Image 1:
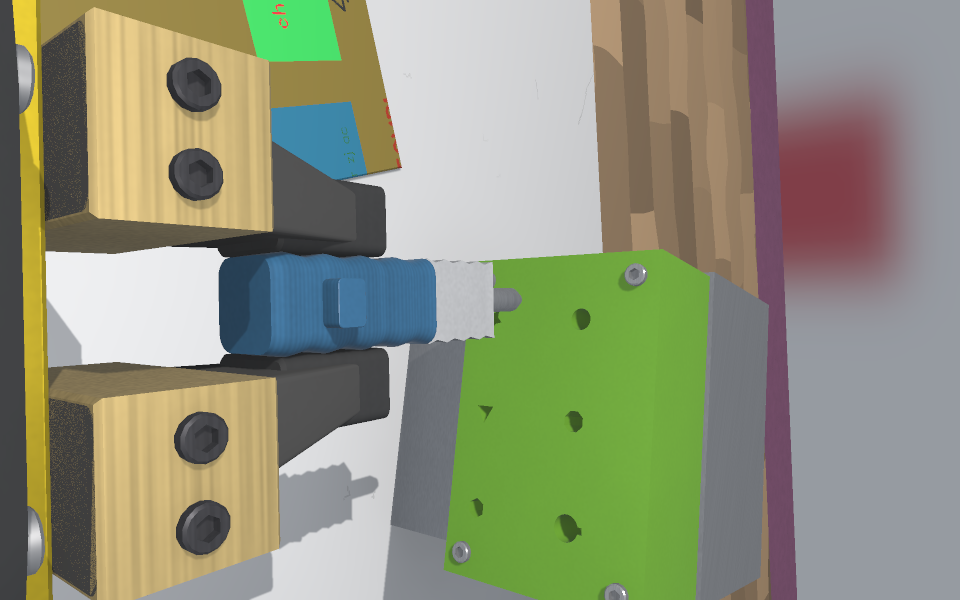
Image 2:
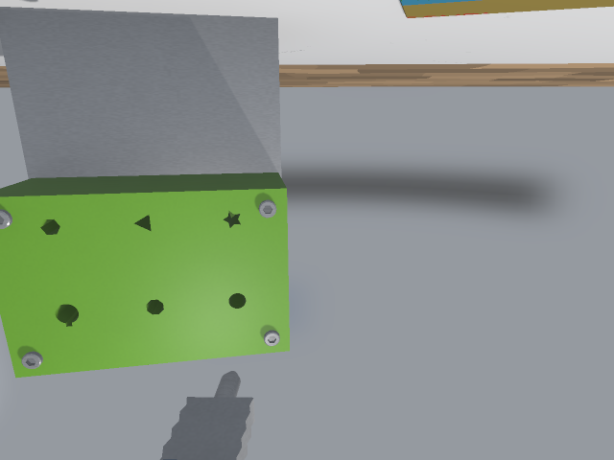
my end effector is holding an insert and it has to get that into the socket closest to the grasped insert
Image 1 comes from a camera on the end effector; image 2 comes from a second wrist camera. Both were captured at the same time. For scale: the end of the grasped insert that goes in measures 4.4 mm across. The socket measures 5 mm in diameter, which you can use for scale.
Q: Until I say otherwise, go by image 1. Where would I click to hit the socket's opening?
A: [580, 319]
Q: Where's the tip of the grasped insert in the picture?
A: [517, 299]
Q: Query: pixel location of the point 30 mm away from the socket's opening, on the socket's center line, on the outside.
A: [503, 296]
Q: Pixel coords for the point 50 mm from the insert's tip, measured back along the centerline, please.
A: [291, 304]
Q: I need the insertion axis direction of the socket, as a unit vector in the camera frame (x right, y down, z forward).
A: [0.61, 0.17, 0.77]
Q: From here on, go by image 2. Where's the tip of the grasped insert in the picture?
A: [232, 374]
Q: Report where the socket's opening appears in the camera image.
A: [237, 300]
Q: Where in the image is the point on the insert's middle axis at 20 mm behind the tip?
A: [208, 445]
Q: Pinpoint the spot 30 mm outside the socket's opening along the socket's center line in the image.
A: [235, 362]
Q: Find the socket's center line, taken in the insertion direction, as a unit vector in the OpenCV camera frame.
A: [-0.17, -0.28, 0.95]
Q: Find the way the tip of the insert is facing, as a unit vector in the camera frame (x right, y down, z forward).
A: [0.01, -0.26, 0.96]
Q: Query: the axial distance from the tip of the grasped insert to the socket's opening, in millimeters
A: 30 mm
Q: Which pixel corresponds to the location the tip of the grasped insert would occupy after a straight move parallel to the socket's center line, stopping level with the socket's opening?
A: [235, 311]
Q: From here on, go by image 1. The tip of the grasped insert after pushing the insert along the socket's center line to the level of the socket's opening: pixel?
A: [593, 322]
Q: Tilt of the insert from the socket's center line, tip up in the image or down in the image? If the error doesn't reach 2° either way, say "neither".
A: up
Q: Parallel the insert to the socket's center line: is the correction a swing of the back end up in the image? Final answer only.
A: yes
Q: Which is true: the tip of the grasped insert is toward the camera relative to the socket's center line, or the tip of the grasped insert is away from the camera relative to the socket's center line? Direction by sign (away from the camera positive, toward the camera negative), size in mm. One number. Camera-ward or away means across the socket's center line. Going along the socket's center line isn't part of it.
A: -3
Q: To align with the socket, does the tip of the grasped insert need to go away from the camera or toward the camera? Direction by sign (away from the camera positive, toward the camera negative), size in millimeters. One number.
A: 3
